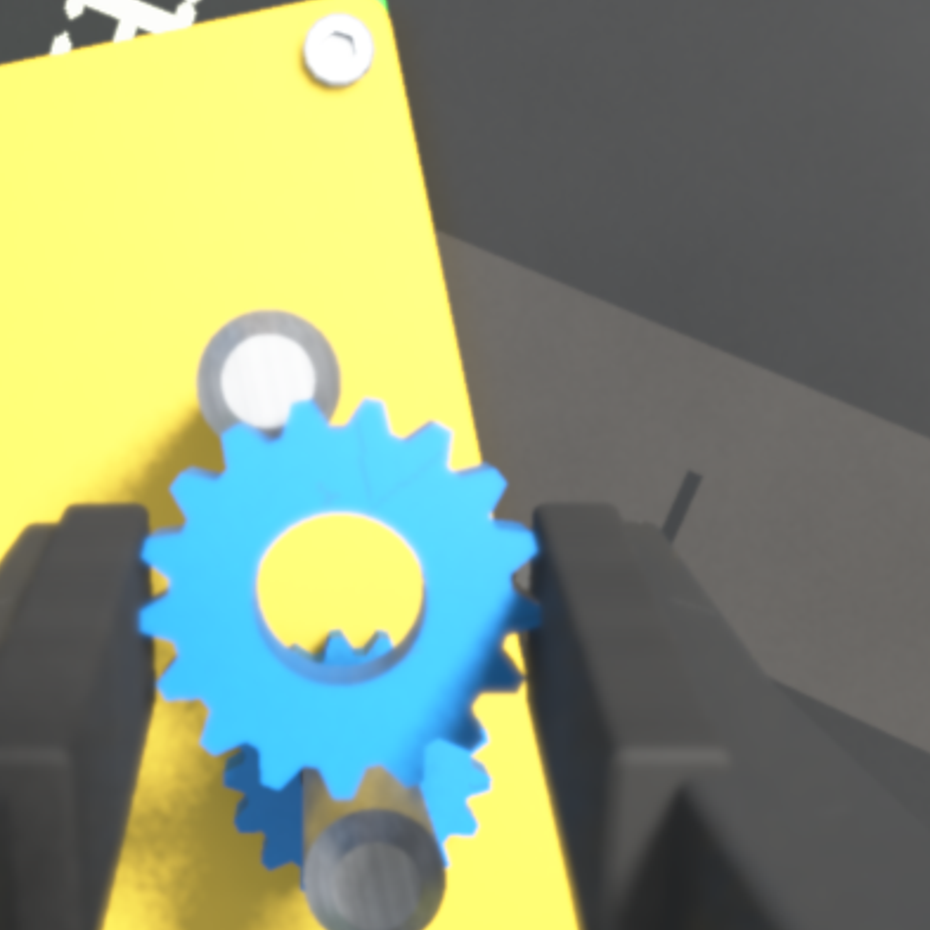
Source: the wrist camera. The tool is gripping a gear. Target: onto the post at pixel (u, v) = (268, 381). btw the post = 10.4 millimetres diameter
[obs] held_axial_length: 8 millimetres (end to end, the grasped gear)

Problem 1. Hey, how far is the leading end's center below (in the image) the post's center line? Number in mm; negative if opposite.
14

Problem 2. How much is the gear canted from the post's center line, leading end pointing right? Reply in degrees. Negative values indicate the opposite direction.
1.3

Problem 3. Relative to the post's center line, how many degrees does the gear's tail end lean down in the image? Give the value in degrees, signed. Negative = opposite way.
1.8

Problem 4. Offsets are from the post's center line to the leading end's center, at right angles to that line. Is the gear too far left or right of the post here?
right

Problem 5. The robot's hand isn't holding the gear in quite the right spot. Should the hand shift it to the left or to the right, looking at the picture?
It should shift it to the left.
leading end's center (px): (340, 585)
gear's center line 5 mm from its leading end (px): (340, 595)
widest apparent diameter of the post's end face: 92 px
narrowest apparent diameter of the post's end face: 91 px
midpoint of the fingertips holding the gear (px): (340, 605)
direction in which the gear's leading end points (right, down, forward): [0.00, -0.09, 1.00]
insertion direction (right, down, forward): [-0.02, -0.06, 1.00]

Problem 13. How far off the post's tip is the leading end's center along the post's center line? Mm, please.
Unclear from nearly end-on: roughly 0 to 10 mm. A look from the side would settle it.
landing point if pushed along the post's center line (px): (338, 580)
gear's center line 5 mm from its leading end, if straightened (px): (341, 592)
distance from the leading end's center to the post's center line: 15 mm
